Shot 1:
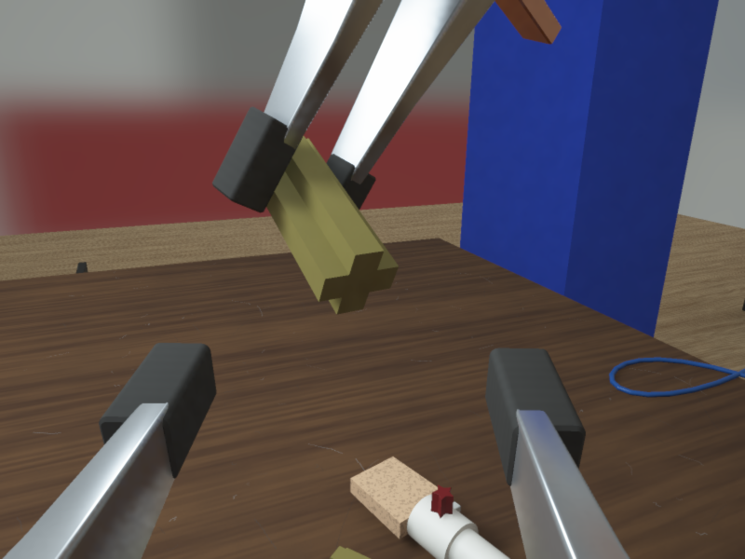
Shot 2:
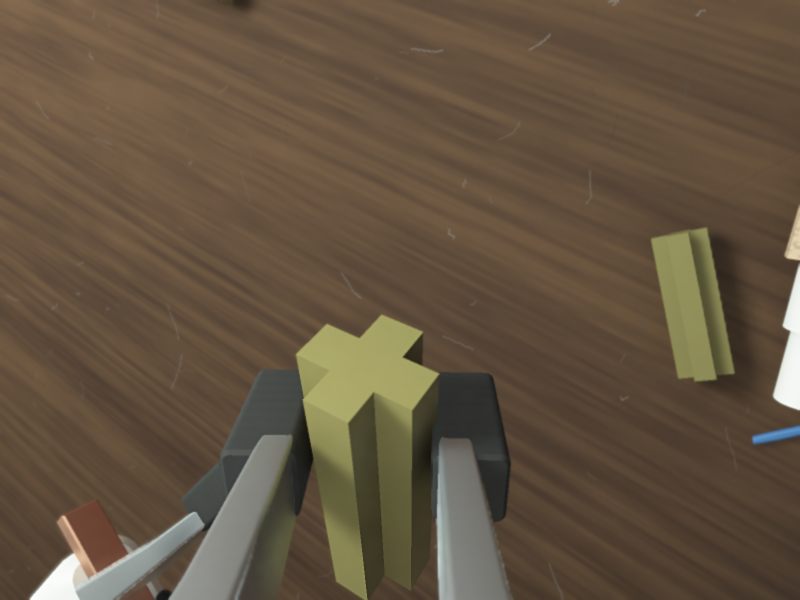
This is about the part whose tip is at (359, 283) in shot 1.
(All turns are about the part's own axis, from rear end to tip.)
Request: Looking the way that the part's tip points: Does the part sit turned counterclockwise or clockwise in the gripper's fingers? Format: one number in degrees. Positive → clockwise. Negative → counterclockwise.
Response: 30
